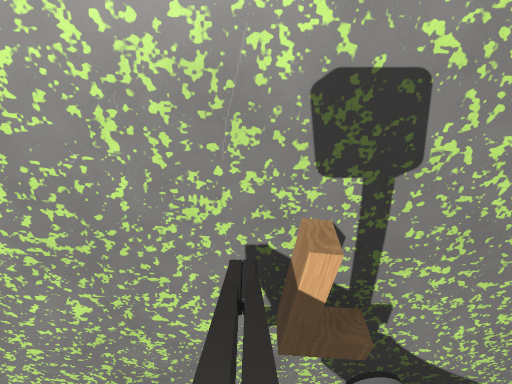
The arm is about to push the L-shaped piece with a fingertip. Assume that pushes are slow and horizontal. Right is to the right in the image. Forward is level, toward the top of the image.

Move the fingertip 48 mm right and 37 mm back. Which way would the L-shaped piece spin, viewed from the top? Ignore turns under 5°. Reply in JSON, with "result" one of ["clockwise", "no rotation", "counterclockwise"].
{"result": "clockwise"}

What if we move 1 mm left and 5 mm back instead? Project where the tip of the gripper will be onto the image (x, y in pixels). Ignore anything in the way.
(241, 272)
